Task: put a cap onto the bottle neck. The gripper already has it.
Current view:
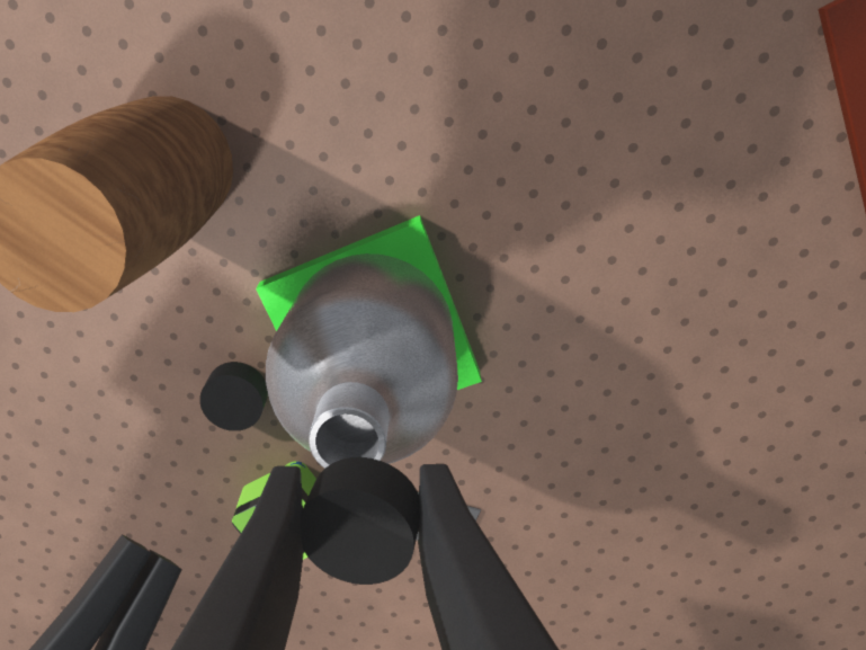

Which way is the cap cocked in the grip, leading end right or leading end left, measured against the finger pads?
right
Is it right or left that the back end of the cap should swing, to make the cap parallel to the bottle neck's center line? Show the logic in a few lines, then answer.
Leading end at [366, 503]
10 mm back along its center line: [357, 530]
If it were straight, that would be at [362, 528]
The difference has a component of 5.0 px left
At about 4.47 px/mm, that's 5.0 / 4.47 = 1.1 mm
Its back end leans asin(1.1 / 10) = 6° that way, so its leading end points right
Final answer: right
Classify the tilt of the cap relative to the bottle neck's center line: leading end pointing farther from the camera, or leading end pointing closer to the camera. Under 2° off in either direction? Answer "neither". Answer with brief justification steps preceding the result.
If it were straight, the cap would be seen about 33° from end-on
It's seen about 38° from end-on
Its back end leans 38 - 33 = 5° farther from the camera, so its leading end points closer to the camera
Final answer: closer
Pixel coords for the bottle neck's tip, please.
[347, 443]
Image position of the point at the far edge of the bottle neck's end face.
[341, 474]
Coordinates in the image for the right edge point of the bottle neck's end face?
[383, 449]
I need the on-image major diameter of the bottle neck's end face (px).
75
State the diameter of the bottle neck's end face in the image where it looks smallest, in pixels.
65
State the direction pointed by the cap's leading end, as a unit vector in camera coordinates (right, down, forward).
[0.22, -0.47, 0.85]
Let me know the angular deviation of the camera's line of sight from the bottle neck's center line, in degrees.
29
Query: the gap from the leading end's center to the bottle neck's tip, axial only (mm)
29.4
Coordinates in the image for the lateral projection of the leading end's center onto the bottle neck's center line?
[334, 501]
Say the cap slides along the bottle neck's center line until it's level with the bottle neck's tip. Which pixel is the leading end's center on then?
[374, 444]
